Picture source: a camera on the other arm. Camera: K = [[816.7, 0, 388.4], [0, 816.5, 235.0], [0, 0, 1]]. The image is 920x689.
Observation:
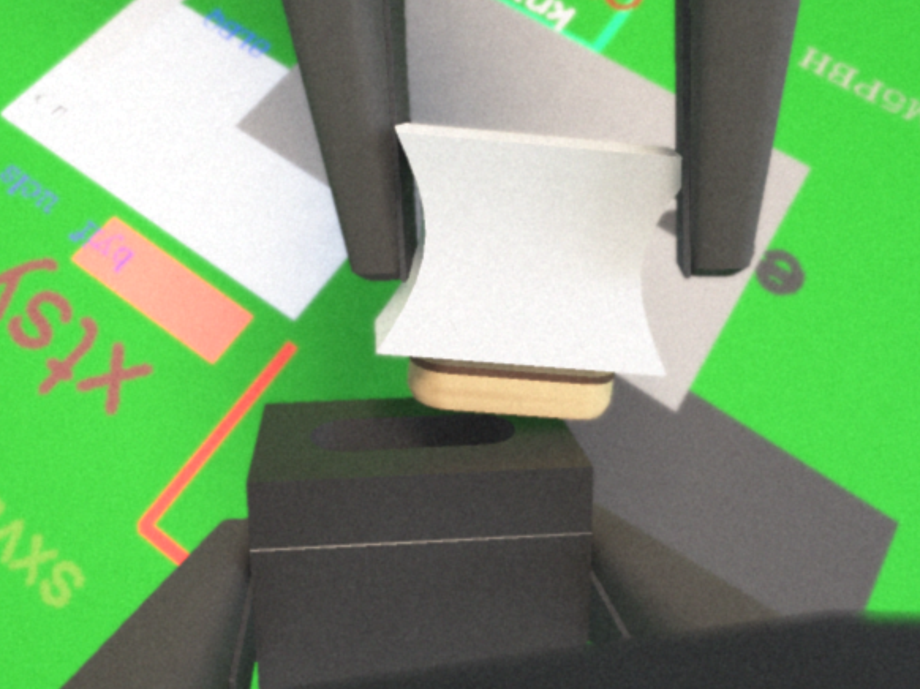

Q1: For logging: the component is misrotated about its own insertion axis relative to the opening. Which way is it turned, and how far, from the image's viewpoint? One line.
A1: clockwise 2 degrees
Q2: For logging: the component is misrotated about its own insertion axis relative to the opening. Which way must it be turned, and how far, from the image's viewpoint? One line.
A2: counterclockwise 2 degrees
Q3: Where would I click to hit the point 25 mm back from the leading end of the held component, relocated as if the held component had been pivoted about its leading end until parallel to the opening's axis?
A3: (507, 172)
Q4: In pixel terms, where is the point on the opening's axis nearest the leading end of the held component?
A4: (412, 404)
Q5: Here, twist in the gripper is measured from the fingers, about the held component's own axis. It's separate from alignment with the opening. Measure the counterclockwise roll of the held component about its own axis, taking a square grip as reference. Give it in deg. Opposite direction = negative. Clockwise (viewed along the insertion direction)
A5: 15
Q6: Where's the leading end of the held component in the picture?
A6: (506, 399)
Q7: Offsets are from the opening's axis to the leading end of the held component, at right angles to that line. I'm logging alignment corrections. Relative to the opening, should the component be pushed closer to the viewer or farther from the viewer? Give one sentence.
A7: It should be pushed closer to the viewer.
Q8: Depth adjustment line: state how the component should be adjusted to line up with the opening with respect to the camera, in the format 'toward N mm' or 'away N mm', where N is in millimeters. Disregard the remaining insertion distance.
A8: toward 1.6 mm
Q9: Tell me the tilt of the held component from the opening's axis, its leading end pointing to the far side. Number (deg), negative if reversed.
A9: 1
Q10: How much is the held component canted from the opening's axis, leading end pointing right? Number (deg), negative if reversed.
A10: -7
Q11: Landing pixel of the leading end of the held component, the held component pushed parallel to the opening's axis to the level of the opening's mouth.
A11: (506, 426)
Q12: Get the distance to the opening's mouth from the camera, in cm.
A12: 9.2 cm
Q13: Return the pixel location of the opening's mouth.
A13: (412, 431)
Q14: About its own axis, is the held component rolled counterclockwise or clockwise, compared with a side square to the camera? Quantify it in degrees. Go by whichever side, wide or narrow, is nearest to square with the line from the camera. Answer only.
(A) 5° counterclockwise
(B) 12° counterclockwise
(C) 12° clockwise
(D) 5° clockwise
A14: B
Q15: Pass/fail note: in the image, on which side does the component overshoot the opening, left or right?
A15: Right
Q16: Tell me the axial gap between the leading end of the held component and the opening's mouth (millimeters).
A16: 3.2 mm
